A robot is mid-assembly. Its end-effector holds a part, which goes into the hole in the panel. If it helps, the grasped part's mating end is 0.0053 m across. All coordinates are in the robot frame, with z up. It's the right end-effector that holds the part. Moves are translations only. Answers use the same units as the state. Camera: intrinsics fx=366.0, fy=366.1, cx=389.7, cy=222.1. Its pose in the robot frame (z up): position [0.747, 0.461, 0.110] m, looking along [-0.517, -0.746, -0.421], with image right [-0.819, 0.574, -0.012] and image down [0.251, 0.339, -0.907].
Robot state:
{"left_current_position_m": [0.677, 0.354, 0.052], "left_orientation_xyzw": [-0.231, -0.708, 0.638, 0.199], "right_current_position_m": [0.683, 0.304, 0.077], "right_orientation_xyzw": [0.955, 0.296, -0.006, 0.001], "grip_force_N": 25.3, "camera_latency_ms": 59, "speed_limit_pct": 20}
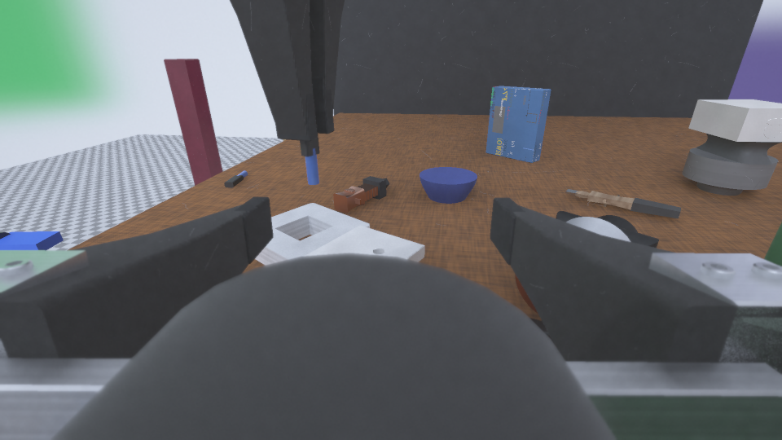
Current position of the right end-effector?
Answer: [0.683, 0.304, 0.077]
